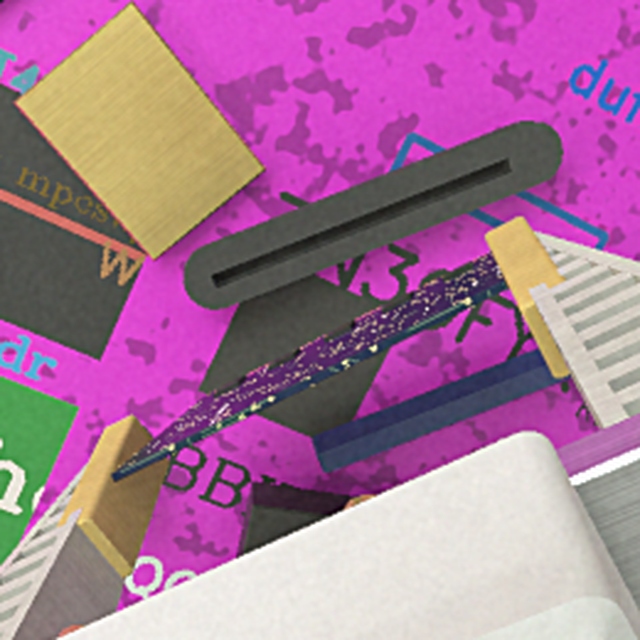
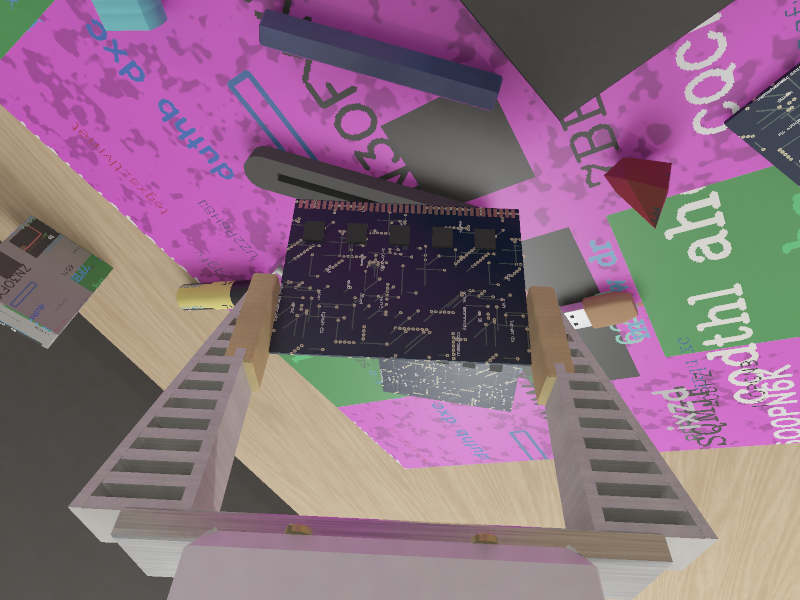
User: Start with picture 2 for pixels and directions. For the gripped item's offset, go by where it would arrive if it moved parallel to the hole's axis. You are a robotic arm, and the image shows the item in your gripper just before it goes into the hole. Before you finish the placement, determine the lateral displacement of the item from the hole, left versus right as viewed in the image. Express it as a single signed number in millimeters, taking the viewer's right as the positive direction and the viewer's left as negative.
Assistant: +11.6 mm
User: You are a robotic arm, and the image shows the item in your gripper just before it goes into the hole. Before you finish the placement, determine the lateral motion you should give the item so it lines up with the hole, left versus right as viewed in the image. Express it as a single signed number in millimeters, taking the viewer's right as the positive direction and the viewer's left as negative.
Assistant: -11.6 mm
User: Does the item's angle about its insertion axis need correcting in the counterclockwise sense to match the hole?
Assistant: No.
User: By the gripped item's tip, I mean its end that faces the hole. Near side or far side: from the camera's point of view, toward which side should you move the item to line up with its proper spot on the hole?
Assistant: Far side
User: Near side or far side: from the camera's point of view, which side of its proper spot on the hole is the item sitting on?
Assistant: Near side
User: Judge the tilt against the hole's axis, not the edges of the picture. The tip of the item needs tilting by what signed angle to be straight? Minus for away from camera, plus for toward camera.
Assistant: -9°
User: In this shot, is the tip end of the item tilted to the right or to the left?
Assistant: It's tilted to the left.
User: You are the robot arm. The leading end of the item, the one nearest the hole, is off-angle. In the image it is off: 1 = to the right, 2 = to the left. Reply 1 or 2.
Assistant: 2
